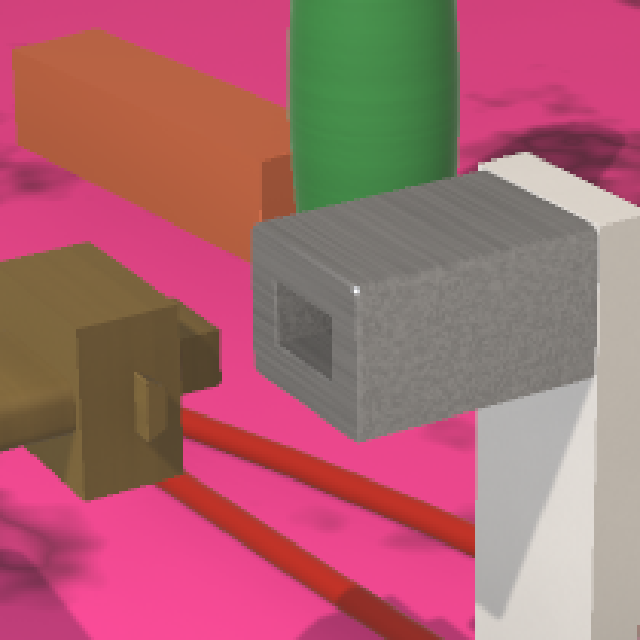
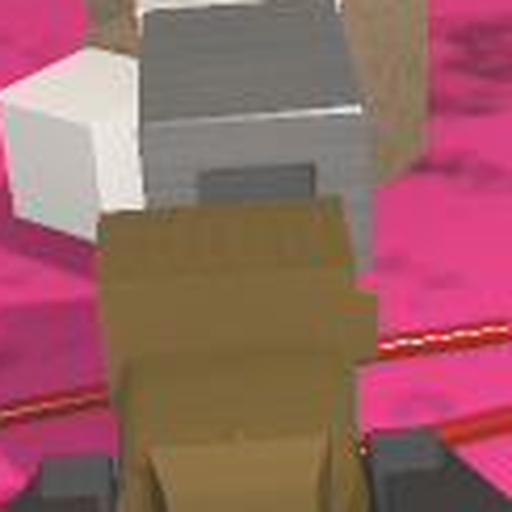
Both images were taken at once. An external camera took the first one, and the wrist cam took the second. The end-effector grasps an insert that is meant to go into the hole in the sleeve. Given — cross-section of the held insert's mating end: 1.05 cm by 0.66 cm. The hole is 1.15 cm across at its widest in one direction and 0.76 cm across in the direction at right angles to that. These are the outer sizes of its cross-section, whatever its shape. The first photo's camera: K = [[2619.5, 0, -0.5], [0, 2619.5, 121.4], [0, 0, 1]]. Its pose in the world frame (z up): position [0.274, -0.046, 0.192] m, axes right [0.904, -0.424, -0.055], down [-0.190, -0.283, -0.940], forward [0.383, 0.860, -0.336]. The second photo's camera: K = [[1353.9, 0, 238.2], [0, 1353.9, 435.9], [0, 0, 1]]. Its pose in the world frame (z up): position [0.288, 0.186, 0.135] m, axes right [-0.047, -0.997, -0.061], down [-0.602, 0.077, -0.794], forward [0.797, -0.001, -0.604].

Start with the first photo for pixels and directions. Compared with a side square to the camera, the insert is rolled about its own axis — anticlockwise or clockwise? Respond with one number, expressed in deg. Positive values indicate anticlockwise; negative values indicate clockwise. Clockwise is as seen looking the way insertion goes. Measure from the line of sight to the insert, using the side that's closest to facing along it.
-27

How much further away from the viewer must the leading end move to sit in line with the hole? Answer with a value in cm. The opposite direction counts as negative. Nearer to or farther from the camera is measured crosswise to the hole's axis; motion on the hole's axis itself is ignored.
-0.34

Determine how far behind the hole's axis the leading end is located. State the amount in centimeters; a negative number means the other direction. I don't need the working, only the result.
0.34

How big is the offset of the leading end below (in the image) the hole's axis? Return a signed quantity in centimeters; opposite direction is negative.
-0.20

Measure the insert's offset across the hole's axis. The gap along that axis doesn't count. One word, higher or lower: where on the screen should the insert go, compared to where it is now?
lower
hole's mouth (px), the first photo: [302, 331]
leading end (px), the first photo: [198, 339]
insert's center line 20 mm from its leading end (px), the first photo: [34, 381]
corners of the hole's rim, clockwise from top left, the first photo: [274, 282], [330, 318], [330, 382], [276, 344]
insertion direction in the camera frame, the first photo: [0.90, -0.19, 0.38]
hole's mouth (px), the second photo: [258, 203]
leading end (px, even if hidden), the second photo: [223, 259]
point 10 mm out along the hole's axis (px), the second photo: [264, 253]
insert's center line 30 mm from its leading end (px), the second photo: [238, 456]
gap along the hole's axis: 1.09 cm
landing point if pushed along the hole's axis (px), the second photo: [219, 204]
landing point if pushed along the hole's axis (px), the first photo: [284, 318]

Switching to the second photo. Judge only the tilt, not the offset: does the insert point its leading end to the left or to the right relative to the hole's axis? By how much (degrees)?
0°
